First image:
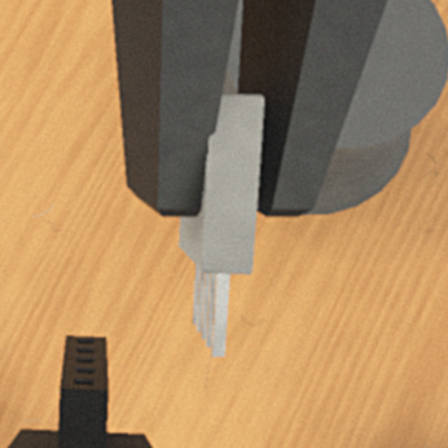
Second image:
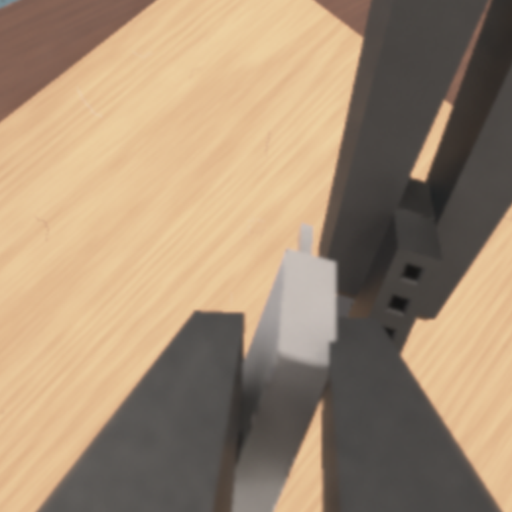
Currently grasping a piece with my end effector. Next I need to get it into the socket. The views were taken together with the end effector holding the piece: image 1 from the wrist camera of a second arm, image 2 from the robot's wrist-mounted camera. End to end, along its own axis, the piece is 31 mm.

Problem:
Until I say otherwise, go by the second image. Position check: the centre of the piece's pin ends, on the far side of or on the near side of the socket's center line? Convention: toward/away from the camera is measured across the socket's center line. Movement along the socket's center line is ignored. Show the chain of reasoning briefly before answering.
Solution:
The second image: leading end at [281, 293], socket at [384, 335]
The first image: leading end at [206, 338], socket at [85, 360]
Let g be the gap along the axis, d the offset away from the second image's camera, and s the offset to the right in the second image
s ≈ -13.5 mm
In the second image it looks -6.4 mm out along the axis: 0.54 g + 0.84 d + 0.06 s = -6.4
In the first image it looks 3.5 mm out along the axis: 0.96 g + 0.26 d - 0.1 s = 3.5
Solving: g = 4.9 mm, d = -9.8 mm
=> near side
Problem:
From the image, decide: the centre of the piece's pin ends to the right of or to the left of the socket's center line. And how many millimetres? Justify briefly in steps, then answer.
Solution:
Leading end at [281, 293], socket at [384, 335]
Gap along the axis ≈ 4.9 mm
Pushed straight in, it lands at [282, 275]
Its miss has a component of 101.4 px left
Scale that way ≈ 7.48 px/mm
Offset = 101.4 / 7.48 = 13.6 mm
=> 13.6 mm left
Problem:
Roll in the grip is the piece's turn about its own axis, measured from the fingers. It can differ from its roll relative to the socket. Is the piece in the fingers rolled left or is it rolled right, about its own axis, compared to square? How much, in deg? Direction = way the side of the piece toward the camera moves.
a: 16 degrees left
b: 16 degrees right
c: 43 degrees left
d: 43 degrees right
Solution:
b
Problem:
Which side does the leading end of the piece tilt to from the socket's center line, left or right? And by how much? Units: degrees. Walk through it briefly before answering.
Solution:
Leading end at [281, 293]
30 mm back along its center line: [268, 447]
If it were straight, that would be at [273, 437]
The difference has a component of 5.4 px left
At about 9.34 px/mm, that's 5.4 / 9.34 = 0.6 mm
Its rear end leans asin(0.6 / 30) = 1° that way, so its leading end points right
=> 1 degree right
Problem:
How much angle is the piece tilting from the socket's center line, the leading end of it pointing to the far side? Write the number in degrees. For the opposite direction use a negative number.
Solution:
-3
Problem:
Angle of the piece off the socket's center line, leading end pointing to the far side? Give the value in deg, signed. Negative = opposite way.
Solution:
-3
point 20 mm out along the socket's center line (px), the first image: [90, 217]
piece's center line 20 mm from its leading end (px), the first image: [216, 188]
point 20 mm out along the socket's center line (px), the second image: [393, 425]
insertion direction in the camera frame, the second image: [0.03, -0.42, 0.91]
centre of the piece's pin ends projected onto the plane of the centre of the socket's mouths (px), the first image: [204, 373]
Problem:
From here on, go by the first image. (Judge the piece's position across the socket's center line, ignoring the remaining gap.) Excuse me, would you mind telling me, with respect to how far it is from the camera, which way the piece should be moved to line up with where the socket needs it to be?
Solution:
Farther from the camera
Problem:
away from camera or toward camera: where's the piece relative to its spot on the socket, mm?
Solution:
toward camera, 3.3 mm
